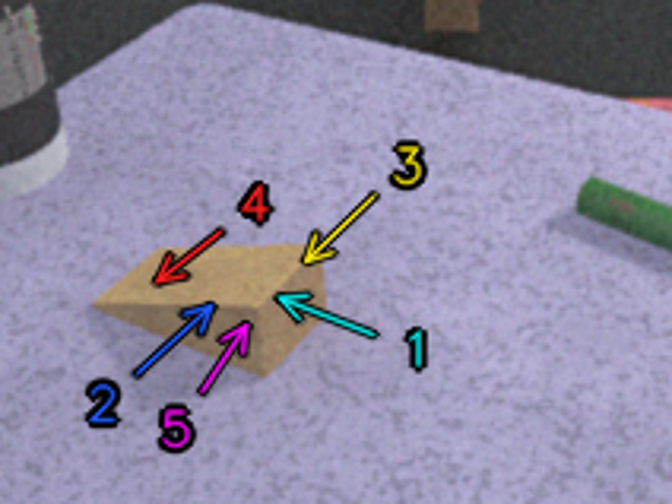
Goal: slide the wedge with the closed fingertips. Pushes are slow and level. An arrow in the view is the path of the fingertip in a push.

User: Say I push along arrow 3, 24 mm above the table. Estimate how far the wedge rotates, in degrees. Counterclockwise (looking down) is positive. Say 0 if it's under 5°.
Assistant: -12
